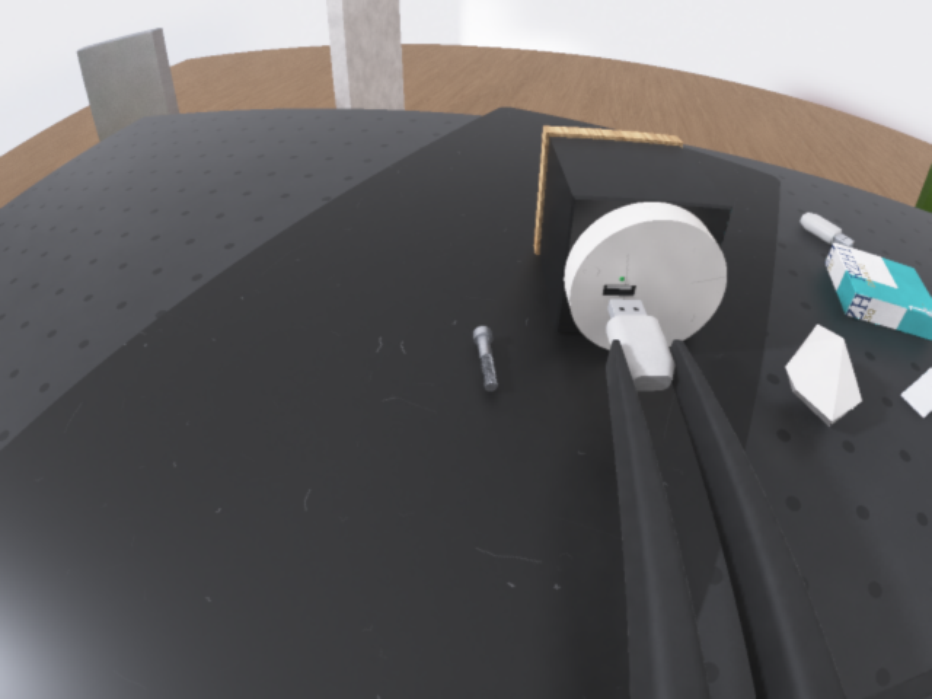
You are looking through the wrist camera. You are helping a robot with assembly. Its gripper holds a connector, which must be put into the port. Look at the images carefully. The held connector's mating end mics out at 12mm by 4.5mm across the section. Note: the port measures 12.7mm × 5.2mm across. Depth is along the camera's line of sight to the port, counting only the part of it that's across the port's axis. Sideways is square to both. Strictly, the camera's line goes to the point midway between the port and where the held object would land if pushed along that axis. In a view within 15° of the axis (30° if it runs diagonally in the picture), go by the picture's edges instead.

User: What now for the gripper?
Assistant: It's lined up and straight, so guide it straight in.

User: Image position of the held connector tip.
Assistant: (624, 304)

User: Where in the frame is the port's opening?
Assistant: (619, 290)

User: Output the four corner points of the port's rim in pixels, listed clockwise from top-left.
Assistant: (604, 284), (636, 285), (633, 296), (602, 295)

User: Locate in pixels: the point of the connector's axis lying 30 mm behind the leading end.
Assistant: (644, 362)

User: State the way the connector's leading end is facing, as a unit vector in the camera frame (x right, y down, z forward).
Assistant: [0.00, -0.68, 0.74]

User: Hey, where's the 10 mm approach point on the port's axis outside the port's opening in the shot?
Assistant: (625, 307)

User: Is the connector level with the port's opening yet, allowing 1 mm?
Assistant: No

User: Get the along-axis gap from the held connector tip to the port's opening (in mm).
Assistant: 8.2 mm

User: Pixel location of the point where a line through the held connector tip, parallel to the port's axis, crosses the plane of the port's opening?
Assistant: (619, 290)

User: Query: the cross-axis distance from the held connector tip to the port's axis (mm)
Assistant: 0.1 mm
